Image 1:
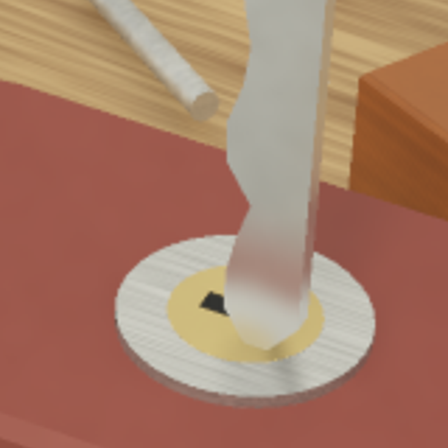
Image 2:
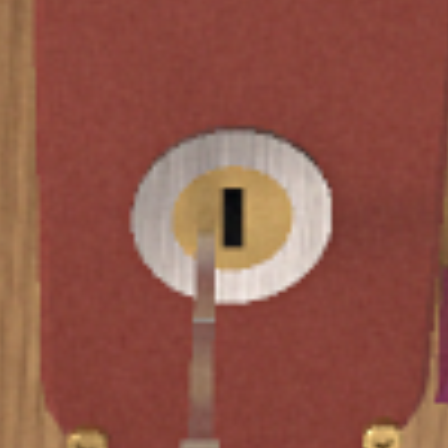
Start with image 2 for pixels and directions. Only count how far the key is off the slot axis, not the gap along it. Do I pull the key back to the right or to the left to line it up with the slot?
right
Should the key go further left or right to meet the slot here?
right
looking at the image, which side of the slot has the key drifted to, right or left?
left
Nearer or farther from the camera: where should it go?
nearer
